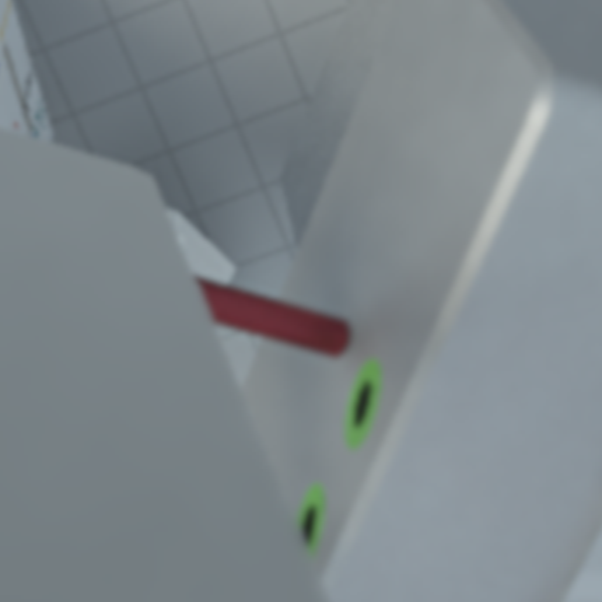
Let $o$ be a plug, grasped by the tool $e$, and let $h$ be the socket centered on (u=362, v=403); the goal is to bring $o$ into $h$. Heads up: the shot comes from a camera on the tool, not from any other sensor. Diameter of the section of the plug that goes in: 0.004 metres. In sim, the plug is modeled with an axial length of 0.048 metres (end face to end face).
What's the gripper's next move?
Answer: Shift the plug 5 mm toward the bottom of the picture and 9 mm toward the viewer. Then push it straight in.
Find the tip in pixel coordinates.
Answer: (346, 340)
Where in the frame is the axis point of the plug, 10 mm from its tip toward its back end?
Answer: (247, 311)
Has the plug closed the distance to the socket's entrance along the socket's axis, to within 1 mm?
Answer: yes
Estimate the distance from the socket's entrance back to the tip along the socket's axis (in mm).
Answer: 0 mm
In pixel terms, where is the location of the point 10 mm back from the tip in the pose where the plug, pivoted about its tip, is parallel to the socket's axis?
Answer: (247, 311)
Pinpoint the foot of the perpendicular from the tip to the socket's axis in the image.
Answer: (361, 403)
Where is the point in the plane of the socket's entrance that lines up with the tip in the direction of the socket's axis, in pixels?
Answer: (348, 341)
